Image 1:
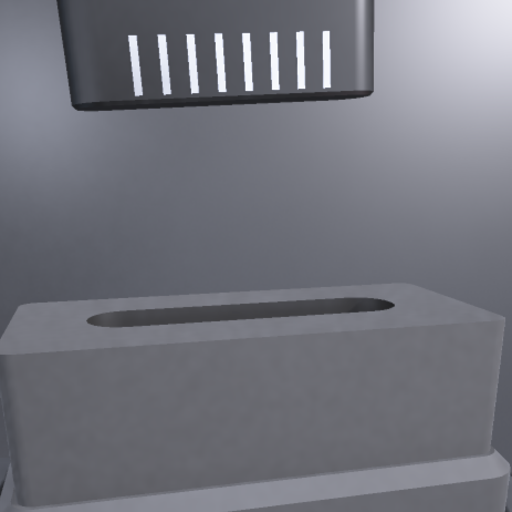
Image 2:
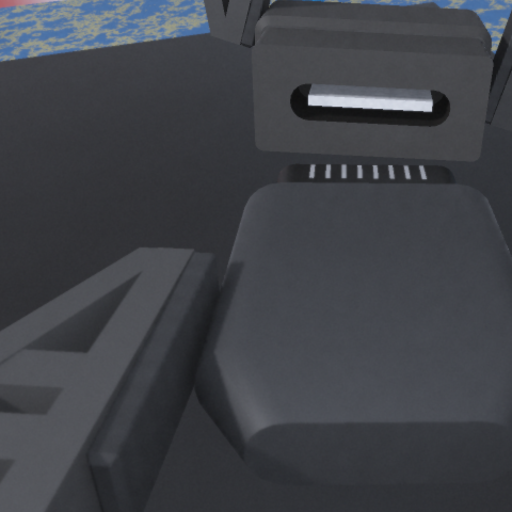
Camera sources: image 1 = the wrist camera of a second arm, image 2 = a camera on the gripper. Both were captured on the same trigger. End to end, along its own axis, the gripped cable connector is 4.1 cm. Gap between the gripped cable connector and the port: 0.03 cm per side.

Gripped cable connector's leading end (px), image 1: [228, 102]
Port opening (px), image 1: [246, 311]
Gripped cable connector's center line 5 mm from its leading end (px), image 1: [223, 23]
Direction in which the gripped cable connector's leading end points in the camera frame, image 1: [0.06, 0.93, 0.35]
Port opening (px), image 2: [370, 105]
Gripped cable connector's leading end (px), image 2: [366, 181]
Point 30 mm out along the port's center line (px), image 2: [365, 211]
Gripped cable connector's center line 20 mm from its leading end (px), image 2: [372, 275]
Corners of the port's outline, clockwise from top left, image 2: [290, 82], [451, 91], [447, 127], [291, 119]
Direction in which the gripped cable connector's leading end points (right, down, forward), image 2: [-0.04, -0.46, 0.88]
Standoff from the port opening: 14.2 mm
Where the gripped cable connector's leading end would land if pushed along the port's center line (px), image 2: [368, 136]
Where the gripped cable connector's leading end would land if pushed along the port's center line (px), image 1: [233, 299]
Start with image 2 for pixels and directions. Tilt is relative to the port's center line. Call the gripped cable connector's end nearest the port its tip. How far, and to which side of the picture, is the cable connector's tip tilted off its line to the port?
3° to the left
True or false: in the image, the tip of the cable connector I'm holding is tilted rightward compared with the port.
False
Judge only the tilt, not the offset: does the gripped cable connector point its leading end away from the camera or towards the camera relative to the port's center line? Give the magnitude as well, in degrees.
0°
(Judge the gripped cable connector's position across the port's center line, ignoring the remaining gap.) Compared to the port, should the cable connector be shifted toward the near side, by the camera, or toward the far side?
Toward the near side, 4.8 mm.
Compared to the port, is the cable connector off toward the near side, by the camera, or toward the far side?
Toward the far side, 4.8 mm.
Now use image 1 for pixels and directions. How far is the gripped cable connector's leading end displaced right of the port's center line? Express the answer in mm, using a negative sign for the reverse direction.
-1.0
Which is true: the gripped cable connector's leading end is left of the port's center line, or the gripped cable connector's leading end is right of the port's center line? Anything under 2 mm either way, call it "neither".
neither
